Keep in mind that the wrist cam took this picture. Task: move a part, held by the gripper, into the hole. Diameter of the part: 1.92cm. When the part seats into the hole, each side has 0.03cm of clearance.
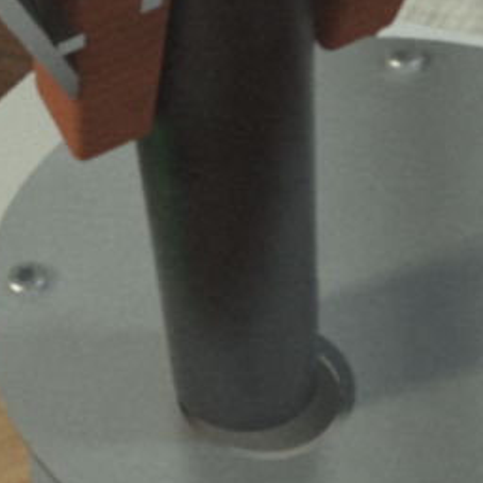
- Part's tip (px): (244, 372)
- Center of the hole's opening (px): (263, 385)
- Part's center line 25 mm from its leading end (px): (233, 241)
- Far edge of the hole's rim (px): (259, 329)
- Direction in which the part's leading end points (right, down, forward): [0.22, 0.72, 0.65]
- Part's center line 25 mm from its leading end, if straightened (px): (233, 241)
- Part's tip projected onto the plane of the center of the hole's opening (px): (245, 381)
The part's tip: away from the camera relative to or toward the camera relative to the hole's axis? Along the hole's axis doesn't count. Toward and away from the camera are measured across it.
Away
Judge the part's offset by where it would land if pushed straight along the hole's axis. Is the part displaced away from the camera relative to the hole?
Yes
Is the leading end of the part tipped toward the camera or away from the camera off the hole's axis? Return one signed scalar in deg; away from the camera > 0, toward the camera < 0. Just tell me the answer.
0.0
